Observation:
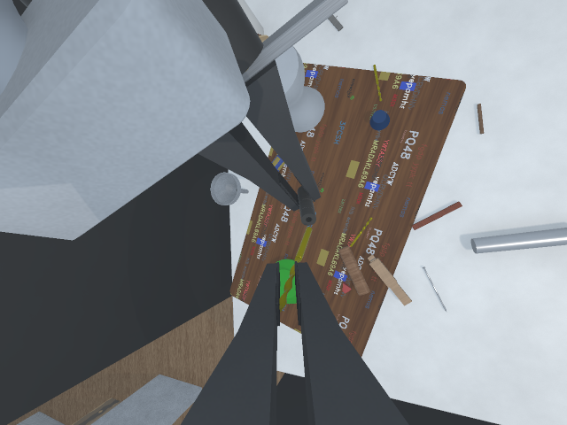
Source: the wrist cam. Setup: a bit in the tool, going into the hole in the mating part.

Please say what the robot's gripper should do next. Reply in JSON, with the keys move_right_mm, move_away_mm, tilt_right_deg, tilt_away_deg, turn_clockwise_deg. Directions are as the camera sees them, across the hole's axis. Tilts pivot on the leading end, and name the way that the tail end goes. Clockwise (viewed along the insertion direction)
{"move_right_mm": 0.7, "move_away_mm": -2.7, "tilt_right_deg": 18, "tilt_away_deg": 6, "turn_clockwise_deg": 0}
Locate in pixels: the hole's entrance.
[308, 219]
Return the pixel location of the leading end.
[309, 229]
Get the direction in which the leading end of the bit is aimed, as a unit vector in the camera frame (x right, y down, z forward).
[0.31, -0.55, 0.78]
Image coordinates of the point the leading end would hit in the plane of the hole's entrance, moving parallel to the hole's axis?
[308, 223]
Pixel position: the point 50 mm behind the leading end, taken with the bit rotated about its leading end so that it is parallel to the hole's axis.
[321, 300]
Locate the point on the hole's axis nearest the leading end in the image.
[309, 225]
